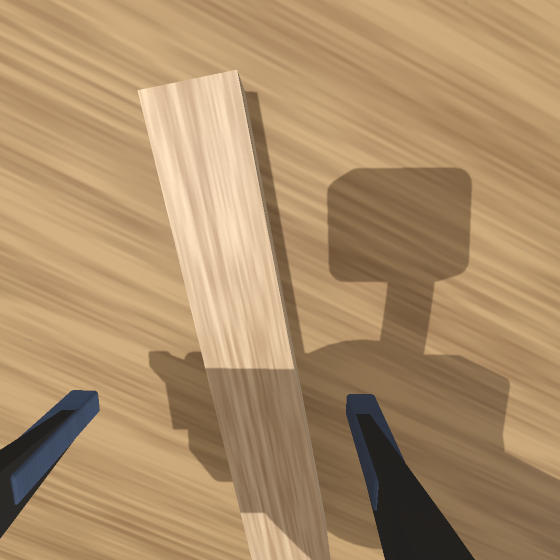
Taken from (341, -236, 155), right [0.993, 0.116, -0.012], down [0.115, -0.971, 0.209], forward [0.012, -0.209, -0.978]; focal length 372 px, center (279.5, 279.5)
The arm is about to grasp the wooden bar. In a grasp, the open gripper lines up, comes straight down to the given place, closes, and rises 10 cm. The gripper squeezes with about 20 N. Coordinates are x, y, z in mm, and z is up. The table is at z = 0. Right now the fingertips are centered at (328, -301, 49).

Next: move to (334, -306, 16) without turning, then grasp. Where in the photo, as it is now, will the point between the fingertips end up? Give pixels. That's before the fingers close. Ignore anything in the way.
(247, 372)

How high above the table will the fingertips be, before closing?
16 mm

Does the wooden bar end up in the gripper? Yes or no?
Yes

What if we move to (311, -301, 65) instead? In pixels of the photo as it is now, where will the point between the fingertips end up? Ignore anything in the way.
(147, 427)

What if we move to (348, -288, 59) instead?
(290, 388)

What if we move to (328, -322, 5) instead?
(234, 393)

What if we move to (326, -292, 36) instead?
(223, 359)
